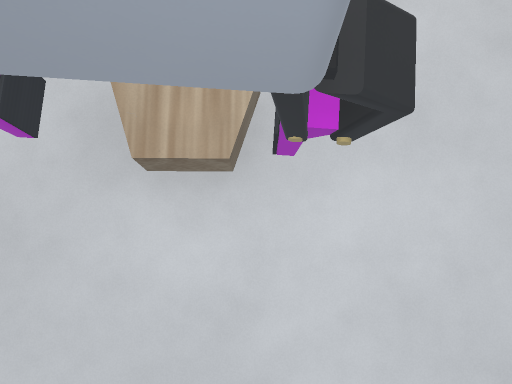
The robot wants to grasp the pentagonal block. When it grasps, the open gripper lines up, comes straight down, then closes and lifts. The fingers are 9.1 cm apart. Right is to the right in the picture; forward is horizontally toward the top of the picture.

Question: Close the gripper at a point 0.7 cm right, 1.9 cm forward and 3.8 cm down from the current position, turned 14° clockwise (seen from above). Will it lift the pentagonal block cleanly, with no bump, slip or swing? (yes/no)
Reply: yes
